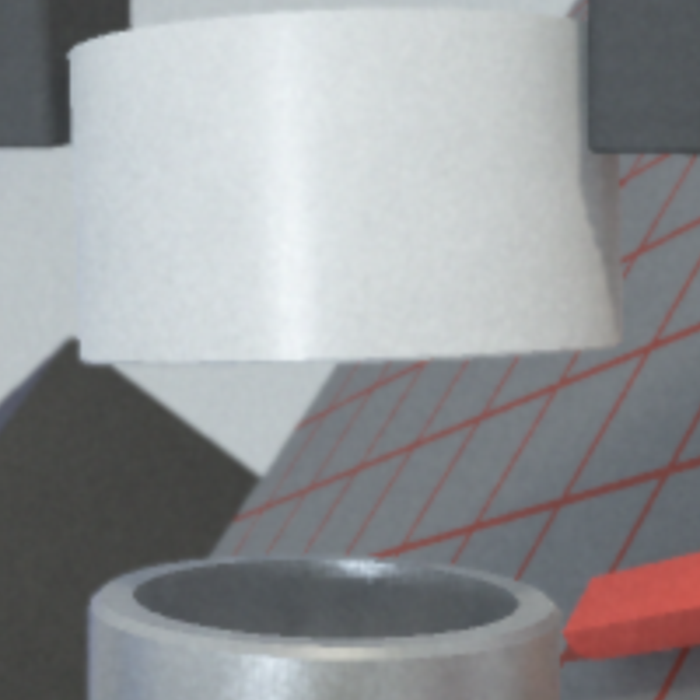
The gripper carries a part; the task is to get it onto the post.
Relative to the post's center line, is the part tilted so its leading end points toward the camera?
yes
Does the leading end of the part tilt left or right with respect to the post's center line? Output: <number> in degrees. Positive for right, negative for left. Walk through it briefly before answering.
Leading end at (351,352)
20 mm back along its center line: (344,110)
If it were straight, that would be at (357,109)
The difference has a component of 13.1 px left
At about 12.15 px/mm, that's 13.1 / 12.15 = 1.1 mm
Its back end leans asin(1.1 / 20) = 3° that way, so its leading end points right
So: 3
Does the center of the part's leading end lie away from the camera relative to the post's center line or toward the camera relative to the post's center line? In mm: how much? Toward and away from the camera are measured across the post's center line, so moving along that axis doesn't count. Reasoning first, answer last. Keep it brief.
Leading end at (351,352), post at (326,595)
Gap along the axis ≈ 20.1 mm
Pushed straight on, it lands at (345,590)
Its miss has a component of 5.0 px away from the camera
Scale that way ≈ 2.39 px/mm
Offset = 5.0 / 2.39 = 2.1 mm
So: away, 2.1 mm
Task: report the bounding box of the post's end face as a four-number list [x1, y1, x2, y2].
[100, 554, 552, 647]
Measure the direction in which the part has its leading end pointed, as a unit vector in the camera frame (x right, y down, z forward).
[0.03, 1.00, 0.06]
